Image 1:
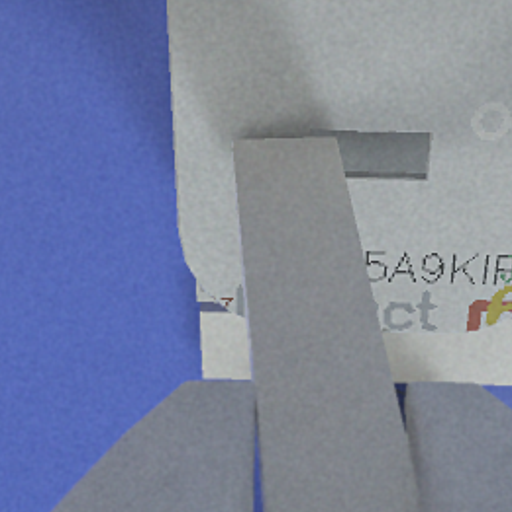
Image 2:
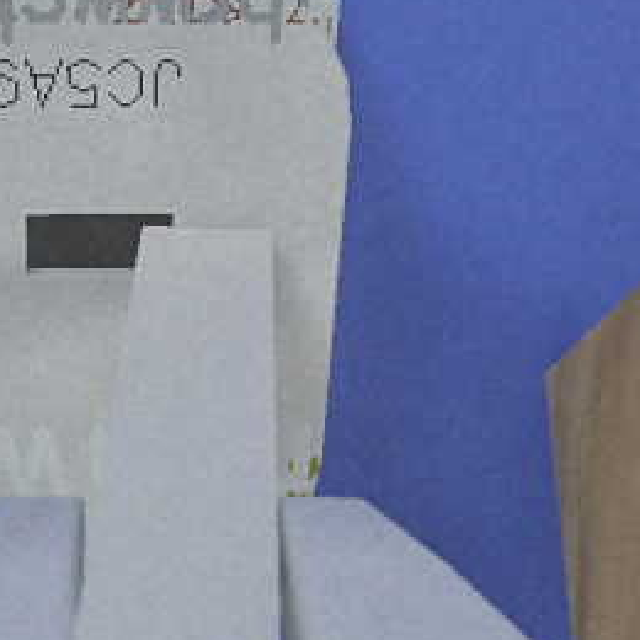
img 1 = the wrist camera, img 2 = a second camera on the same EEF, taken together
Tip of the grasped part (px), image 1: (284, 154)
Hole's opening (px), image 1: (369, 155)
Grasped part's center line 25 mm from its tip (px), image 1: (300, 257)
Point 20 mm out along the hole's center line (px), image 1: (372, 234)
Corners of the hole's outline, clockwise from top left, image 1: (311, 130), (430, 133), (426, 179), (310, 176)
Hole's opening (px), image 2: (99, 245)
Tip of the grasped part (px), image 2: (206, 250)
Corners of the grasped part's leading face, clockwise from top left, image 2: (142, 226), (271, 230), (268, 273), (141, 269)
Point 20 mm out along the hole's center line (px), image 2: (105, 327)
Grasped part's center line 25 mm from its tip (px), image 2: (198, 354)
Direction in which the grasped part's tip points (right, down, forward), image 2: [0.07, -0.54, 0.84]
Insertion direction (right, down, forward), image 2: [-0.04, -0.54, 0.84]
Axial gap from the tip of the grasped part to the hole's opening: 0.09 cm
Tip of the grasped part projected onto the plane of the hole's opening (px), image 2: (205, 246)
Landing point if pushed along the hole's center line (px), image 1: (284, 151)
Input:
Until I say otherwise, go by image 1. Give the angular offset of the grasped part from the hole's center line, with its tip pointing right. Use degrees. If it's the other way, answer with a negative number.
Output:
-6
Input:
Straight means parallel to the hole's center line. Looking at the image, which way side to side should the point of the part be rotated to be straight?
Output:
Right
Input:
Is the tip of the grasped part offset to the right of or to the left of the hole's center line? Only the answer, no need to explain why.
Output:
Left
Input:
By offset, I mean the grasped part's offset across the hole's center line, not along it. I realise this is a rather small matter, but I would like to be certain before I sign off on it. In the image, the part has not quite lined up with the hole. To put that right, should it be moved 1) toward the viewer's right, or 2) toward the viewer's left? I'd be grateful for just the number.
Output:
1
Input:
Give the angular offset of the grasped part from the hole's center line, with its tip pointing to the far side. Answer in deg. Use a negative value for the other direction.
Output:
0
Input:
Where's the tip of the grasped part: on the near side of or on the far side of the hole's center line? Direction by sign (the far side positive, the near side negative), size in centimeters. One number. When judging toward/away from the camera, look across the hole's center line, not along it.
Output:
-0.03
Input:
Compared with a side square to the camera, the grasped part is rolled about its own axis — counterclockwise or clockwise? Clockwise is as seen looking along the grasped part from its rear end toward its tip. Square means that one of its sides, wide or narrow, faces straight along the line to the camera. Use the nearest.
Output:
Clockwise
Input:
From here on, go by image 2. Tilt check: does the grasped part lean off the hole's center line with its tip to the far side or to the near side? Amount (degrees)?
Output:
Far side, 1°
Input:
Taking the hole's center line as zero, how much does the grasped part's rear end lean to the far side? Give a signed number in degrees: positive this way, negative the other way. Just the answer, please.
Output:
-1
